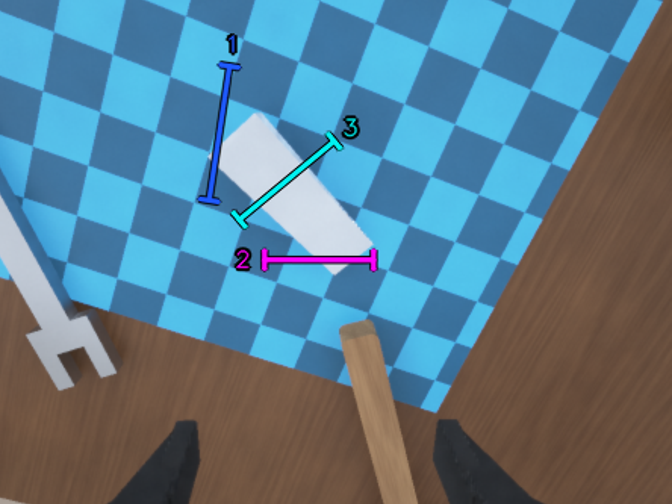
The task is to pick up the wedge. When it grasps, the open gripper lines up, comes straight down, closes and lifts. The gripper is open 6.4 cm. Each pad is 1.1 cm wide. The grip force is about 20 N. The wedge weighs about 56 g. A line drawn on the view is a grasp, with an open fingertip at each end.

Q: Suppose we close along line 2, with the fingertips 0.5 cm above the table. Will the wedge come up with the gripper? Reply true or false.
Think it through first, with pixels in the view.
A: Open fingertips: (264, 259) and (373, 260)
Way in: clear.
The fingers overlap it by 0.5 cm from their tips.
They meet a corner or a slope.
That's too steep for friction to hold.
Answer: false
